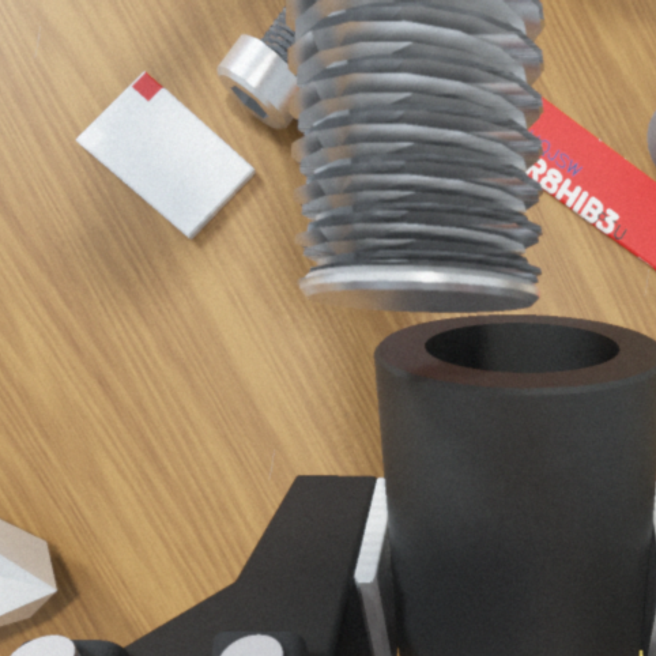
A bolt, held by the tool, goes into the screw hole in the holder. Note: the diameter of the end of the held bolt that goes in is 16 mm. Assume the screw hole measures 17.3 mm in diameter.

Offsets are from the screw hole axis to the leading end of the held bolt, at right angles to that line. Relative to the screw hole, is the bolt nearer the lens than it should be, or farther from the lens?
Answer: Nearer
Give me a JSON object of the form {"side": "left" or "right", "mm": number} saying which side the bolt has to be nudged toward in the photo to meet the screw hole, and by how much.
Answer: {"side": "right", "mm": 7.4}
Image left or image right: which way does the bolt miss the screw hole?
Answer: Image left
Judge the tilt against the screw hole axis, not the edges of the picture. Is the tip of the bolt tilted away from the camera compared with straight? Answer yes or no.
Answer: no
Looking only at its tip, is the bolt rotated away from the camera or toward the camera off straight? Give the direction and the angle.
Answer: Toward the camera, 17°
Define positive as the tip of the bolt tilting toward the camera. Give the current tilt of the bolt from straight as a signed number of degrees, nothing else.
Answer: 17
